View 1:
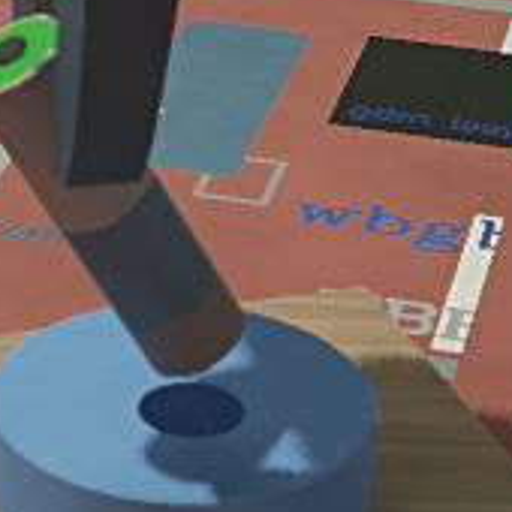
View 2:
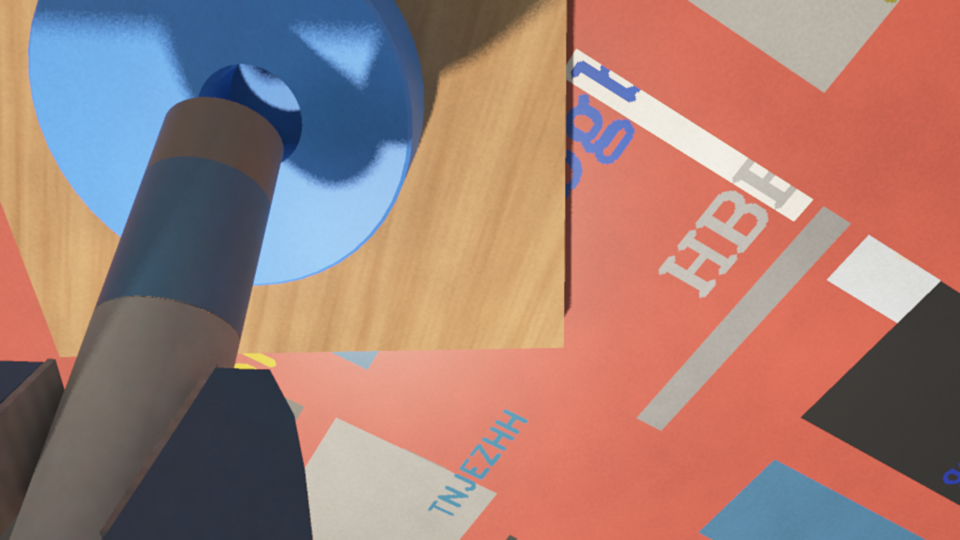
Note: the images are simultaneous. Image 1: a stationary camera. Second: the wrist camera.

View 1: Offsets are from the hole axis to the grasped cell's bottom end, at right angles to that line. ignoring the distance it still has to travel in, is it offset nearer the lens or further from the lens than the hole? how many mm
nearer the lens, 0.8 mm
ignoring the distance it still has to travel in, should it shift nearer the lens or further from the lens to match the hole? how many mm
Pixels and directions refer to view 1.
further from the lens, 0.8 mm
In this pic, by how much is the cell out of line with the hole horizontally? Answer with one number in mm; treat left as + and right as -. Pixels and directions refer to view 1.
-0.6 mm
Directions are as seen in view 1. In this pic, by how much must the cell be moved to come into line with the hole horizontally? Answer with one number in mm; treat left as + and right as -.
+0.6 mm
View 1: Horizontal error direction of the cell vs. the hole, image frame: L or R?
R
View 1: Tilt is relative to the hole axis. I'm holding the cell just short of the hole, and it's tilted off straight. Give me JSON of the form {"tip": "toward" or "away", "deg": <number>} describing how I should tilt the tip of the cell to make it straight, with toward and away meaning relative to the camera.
{"tip": "toward", "deg": 12}
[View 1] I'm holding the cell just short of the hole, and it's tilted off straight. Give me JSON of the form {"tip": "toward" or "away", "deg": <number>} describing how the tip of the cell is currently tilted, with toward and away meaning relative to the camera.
{"tip": "away", "deg": 12}
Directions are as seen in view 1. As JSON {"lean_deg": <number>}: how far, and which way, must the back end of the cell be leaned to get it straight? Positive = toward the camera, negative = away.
{"lean_deg": -12}
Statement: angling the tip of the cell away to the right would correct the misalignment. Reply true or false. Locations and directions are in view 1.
false
